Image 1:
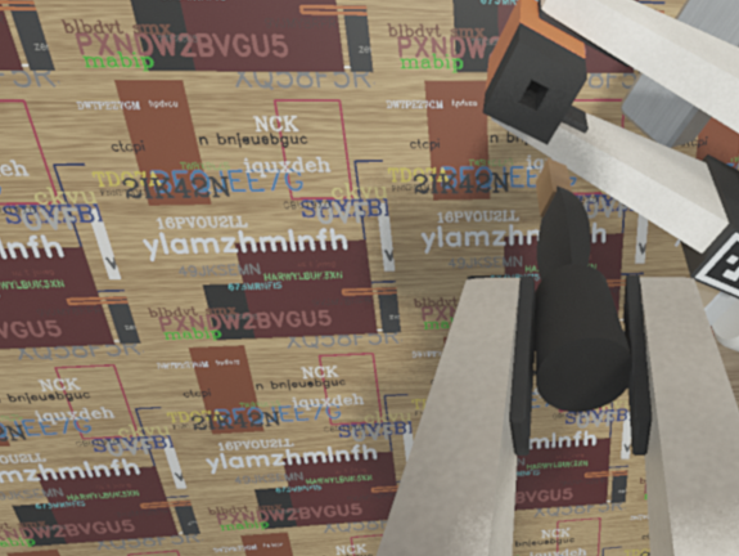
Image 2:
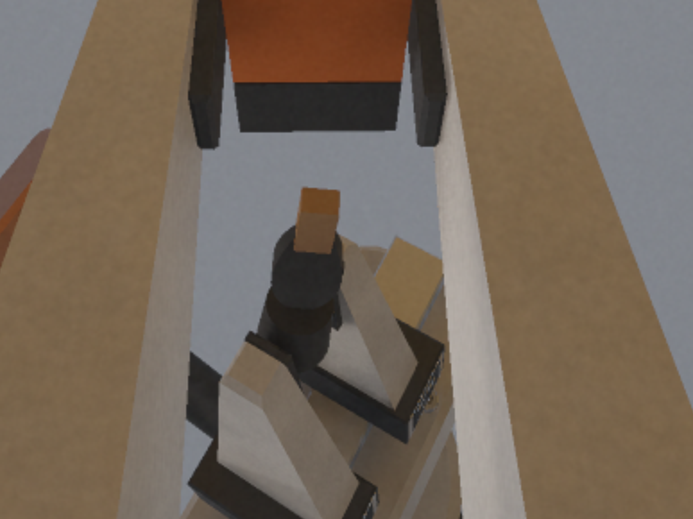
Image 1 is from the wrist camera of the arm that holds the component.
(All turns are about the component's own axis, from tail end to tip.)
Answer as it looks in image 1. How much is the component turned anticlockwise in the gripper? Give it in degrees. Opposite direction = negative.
-27
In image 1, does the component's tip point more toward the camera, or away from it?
Away
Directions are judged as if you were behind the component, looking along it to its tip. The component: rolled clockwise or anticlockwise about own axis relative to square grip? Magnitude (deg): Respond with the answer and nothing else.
Clockwise, 27°
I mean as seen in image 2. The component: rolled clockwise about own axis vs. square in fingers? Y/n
No
